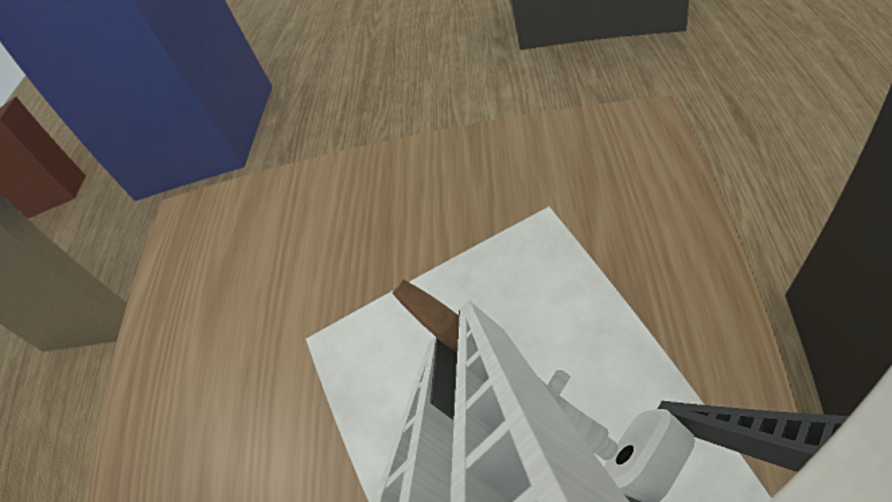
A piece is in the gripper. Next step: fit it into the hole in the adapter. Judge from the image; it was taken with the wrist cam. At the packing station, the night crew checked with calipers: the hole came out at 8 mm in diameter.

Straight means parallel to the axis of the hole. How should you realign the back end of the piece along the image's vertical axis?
Tilt it up
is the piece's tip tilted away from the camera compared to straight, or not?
yes
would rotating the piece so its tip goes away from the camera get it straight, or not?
no
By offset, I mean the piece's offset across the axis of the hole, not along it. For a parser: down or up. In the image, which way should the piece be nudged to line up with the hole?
up
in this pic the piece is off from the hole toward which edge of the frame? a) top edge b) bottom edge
b
